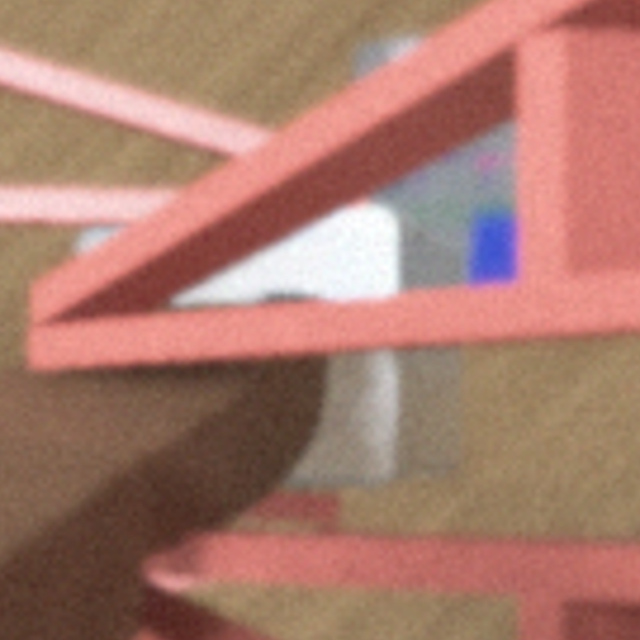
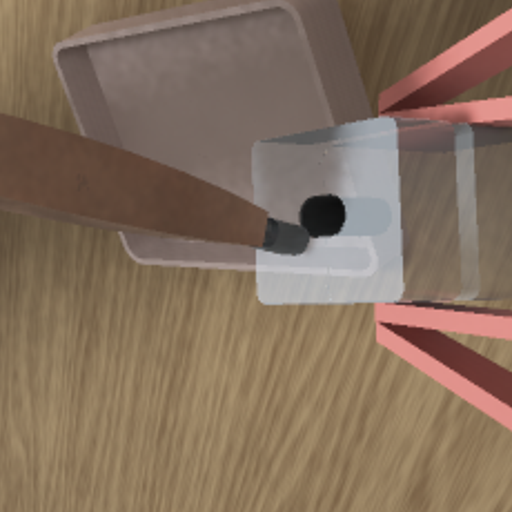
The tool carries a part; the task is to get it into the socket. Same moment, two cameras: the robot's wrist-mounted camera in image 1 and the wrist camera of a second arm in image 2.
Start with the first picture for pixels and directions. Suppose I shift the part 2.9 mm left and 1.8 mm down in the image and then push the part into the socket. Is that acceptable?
No. Tilt the part's tail end 11° up in the image, pivoting on its tip. Twist it 6° counterclockwise, as seen from its tail end. Then make that move, and slide it straight in.
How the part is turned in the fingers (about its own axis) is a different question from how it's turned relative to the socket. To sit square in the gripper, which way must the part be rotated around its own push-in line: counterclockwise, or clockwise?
It must be rotated counterclockwise, by 6 degrees.
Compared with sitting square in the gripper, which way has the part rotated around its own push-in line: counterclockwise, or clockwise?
It has rotated clockwise, by 6 degrees.
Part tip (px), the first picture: (293, 315)
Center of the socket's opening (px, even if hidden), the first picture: (232, 352)
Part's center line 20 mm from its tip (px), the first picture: (198, 384)
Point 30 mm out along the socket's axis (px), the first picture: (68, 333)
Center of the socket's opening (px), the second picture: (322, 216)
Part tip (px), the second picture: (291, 240)
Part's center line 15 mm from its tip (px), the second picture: (138, 200)
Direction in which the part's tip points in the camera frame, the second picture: [0.87, 0.19, 0.46]
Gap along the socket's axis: 0.4 mm
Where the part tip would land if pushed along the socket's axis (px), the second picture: (295, 240)
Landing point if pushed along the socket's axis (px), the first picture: (295, 315)
